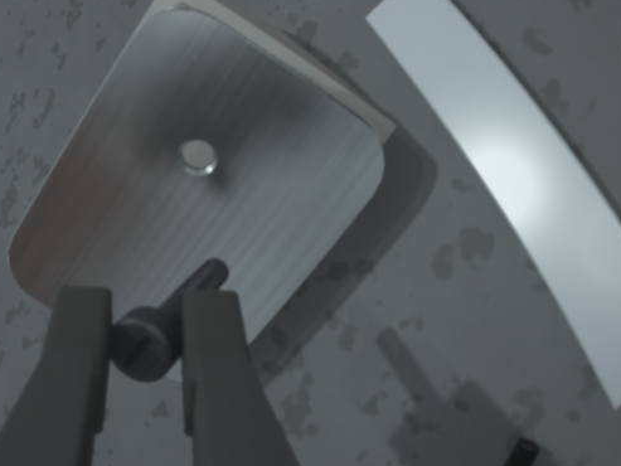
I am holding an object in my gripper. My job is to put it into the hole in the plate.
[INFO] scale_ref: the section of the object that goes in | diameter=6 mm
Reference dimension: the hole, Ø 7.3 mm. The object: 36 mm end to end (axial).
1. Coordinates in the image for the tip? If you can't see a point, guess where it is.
(216, 270)
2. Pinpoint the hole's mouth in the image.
(197, 156)
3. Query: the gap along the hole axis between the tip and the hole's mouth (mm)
24
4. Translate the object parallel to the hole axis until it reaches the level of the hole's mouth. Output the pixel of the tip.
(220, 222)
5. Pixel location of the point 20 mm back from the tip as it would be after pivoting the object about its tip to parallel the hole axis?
(210, 323)
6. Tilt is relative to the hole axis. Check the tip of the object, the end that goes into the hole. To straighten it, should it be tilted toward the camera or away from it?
Toward the camera
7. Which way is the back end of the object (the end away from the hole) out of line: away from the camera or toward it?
Toward it
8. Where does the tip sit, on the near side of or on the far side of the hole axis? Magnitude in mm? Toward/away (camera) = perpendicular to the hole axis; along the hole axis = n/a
15 mm to the far side
